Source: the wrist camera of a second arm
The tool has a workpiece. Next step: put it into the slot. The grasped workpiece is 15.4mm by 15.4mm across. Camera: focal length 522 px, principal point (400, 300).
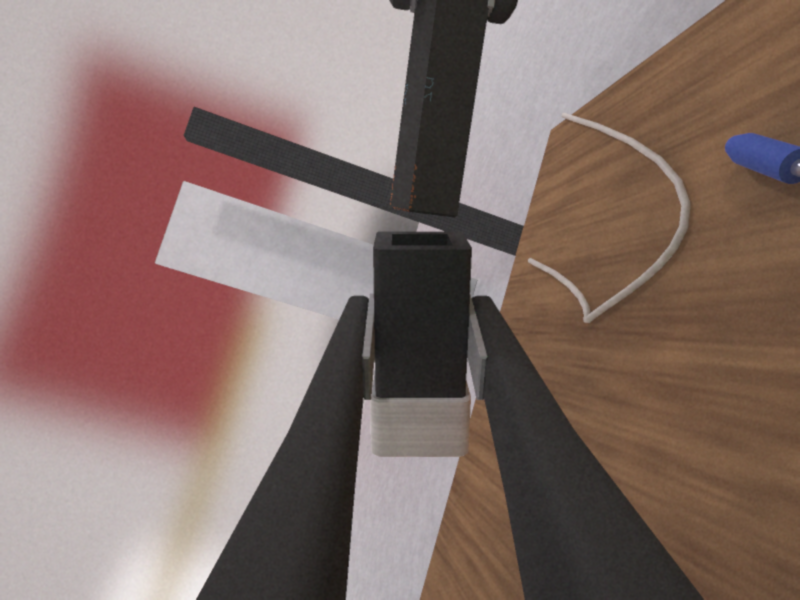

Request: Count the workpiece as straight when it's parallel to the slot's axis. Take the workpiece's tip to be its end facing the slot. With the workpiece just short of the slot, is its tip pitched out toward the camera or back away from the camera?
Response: Out toward the camera
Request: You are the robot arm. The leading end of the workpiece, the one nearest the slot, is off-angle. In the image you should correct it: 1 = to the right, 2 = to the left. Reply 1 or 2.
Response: 1
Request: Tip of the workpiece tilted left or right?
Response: Left
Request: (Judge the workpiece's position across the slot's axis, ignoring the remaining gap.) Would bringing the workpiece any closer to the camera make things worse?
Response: No
